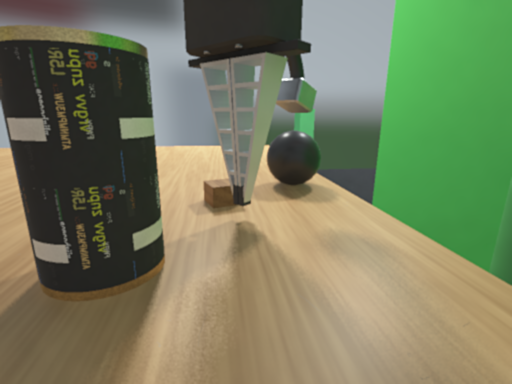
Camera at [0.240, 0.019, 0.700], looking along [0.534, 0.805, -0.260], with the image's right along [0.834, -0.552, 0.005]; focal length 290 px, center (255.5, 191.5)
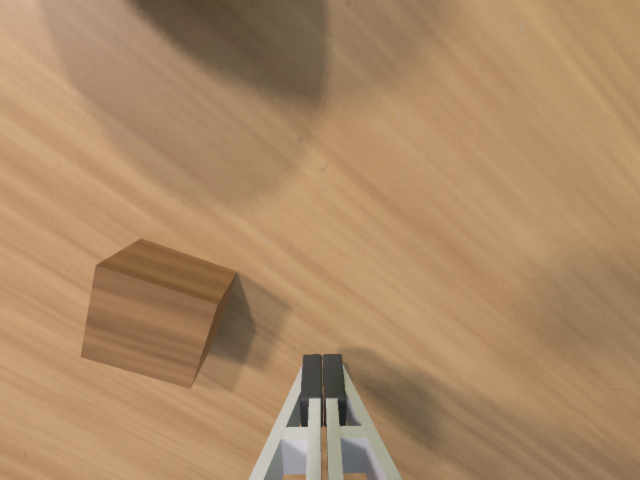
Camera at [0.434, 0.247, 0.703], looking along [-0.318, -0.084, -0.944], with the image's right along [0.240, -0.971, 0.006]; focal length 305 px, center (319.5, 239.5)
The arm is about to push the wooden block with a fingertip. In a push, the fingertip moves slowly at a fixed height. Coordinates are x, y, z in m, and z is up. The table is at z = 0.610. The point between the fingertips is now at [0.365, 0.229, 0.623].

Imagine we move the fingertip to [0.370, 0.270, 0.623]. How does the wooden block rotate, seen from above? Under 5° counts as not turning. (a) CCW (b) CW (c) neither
c
